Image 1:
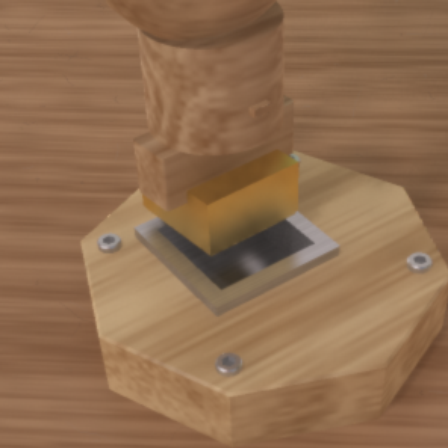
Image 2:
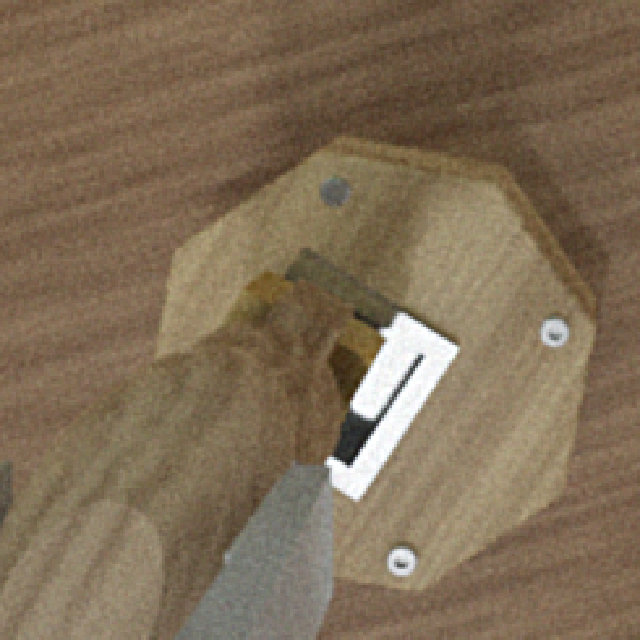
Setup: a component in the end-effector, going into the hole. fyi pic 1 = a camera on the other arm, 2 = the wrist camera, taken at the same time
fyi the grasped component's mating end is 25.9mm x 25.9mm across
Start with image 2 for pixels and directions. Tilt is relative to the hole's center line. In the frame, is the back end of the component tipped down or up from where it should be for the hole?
up

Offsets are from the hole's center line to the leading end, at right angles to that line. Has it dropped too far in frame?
No

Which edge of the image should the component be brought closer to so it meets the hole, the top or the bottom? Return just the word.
bottom

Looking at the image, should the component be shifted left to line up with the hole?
No

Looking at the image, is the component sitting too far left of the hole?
Yes

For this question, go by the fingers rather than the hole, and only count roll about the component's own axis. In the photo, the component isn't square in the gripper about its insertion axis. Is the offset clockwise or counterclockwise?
Clockwise

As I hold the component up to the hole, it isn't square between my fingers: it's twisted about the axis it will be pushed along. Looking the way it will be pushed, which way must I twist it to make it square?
Counterclockwise

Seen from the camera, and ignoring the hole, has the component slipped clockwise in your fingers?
Yes

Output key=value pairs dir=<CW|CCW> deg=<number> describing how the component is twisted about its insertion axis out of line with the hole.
dir=CCW deg=4

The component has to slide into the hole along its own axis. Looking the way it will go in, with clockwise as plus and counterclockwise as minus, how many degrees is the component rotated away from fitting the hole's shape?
-4°

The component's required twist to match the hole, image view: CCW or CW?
CW
